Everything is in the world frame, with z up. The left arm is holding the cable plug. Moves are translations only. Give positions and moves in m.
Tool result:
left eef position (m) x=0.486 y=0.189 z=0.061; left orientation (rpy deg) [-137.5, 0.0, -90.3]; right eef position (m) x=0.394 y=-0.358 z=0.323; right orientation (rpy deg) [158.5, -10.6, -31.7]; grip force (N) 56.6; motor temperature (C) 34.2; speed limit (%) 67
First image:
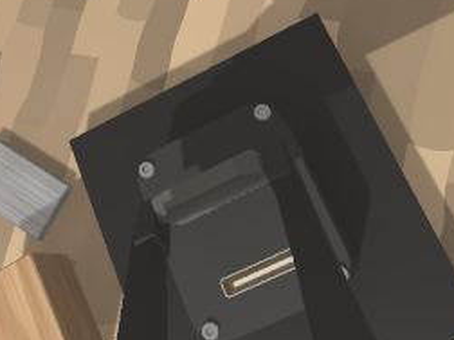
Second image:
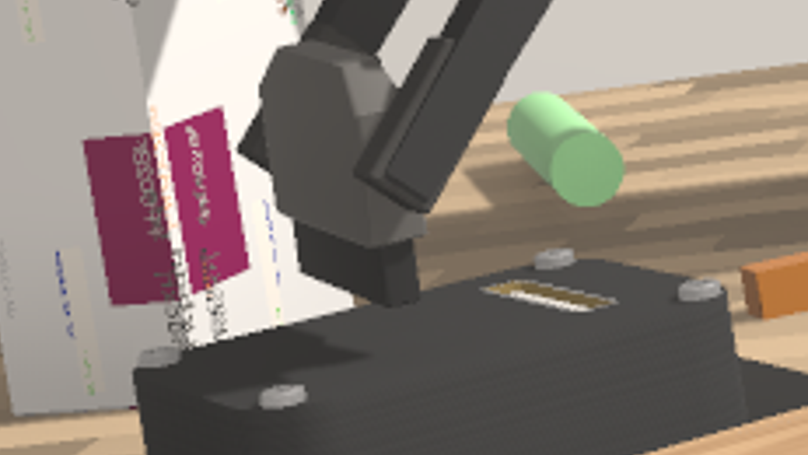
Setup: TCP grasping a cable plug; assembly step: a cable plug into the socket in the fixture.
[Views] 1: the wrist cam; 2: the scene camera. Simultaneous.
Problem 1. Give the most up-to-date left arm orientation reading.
[-137.5, 0.0, -90.3]
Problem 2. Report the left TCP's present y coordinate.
0.189 m
